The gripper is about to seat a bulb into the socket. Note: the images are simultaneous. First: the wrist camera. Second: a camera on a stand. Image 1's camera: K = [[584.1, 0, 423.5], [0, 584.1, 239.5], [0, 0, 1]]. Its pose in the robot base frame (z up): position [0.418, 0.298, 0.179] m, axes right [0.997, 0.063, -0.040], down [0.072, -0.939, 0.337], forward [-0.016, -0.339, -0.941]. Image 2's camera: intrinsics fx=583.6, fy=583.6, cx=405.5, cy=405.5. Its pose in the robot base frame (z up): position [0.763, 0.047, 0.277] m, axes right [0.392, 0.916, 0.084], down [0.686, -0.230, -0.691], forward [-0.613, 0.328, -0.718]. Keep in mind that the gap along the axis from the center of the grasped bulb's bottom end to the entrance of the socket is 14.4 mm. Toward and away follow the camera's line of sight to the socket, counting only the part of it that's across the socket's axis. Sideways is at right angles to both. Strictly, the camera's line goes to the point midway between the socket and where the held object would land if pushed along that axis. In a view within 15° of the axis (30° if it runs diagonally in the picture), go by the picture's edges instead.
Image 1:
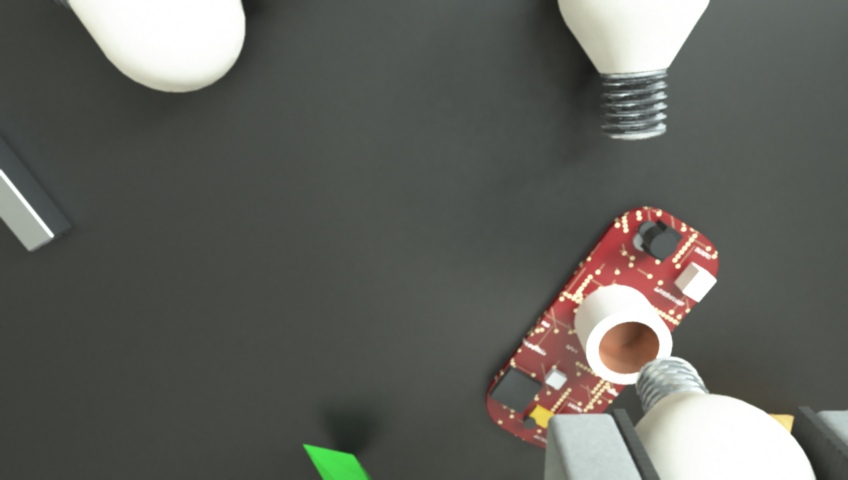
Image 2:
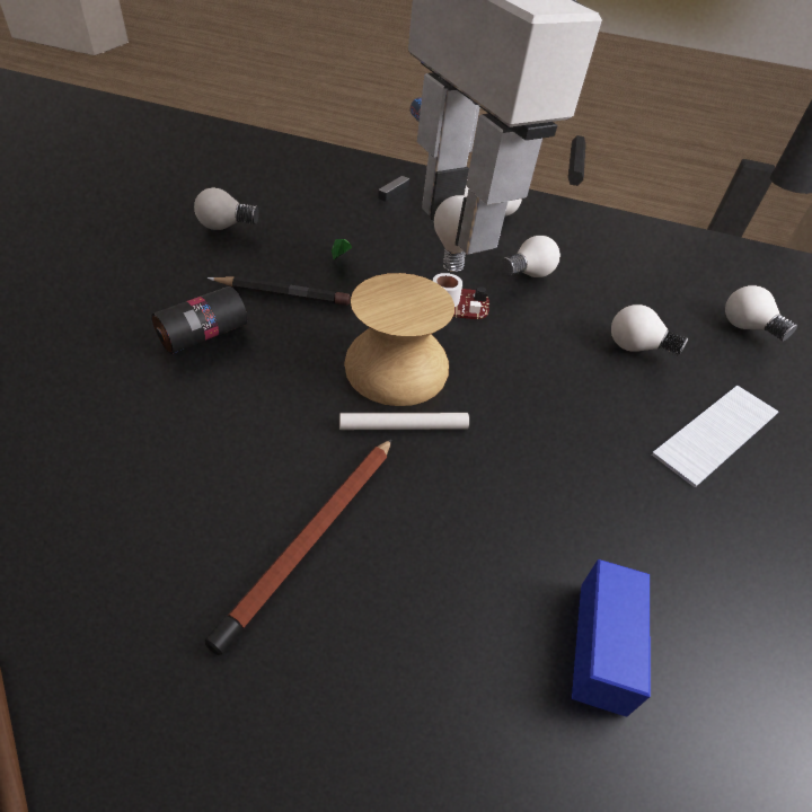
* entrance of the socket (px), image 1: [628, 348]
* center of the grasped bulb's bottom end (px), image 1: [666, 381]
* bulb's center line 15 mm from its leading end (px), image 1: [685, 423]
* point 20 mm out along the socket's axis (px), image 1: [655, 395]
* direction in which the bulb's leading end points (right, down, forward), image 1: [0.13, -0.34, 0.93]
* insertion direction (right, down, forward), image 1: [0.04, -0.34, 0.94]
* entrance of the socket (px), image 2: [447, 281]
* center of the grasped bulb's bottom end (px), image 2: [453, 267]
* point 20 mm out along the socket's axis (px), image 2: [451, 256]
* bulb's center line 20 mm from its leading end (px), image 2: [456, 239]
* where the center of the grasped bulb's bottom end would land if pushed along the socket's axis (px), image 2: [450, 285]
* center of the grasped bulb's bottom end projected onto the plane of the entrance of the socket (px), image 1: [645, 349]

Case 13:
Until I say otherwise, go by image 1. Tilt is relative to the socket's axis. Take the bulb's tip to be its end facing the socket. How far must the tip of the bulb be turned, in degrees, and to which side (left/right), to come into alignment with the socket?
4 degrees, left

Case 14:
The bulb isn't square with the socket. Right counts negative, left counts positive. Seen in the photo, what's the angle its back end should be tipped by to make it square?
-4°

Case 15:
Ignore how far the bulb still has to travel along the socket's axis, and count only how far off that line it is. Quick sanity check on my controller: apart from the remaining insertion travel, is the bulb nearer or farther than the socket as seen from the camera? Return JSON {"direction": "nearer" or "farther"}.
{"direction": "farther"}

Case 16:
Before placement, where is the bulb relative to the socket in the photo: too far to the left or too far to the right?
It's too far to the right.

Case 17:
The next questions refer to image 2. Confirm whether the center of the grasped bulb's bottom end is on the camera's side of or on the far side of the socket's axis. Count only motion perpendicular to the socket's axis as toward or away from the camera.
camera's side

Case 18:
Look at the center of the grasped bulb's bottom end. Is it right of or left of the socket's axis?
right

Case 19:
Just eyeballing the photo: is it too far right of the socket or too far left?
It's too far right.
